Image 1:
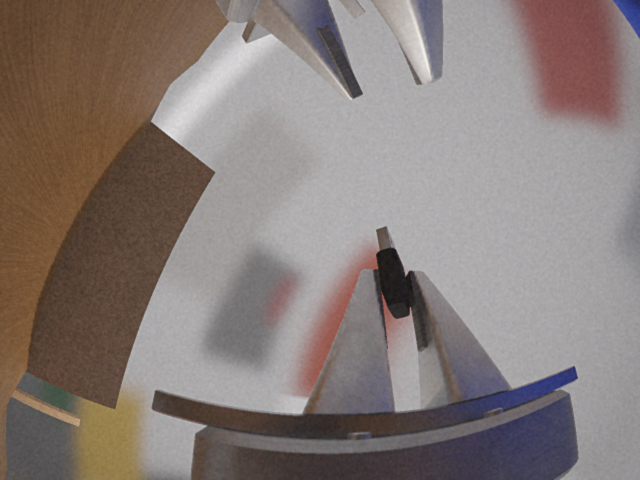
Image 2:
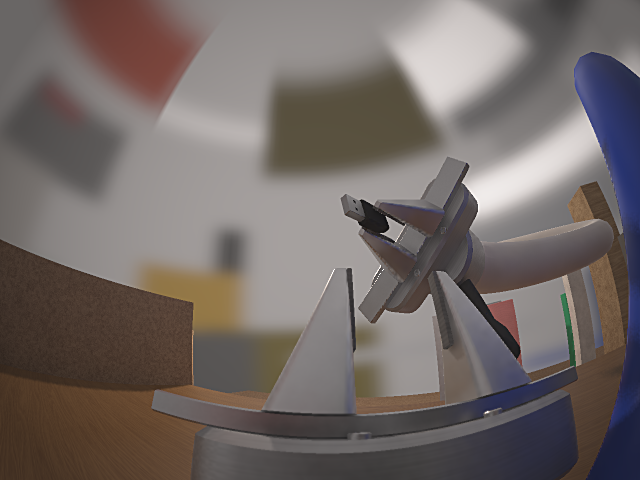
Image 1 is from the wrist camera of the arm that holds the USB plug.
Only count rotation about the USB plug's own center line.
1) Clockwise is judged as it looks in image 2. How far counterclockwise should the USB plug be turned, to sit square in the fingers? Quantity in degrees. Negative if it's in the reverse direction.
+31
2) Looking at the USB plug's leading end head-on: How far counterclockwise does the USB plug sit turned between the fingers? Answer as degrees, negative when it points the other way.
-31
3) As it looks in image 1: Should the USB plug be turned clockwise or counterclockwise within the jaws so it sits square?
Clockwise
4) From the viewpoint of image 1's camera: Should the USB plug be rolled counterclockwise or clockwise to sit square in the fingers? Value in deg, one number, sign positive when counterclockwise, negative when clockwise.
-31
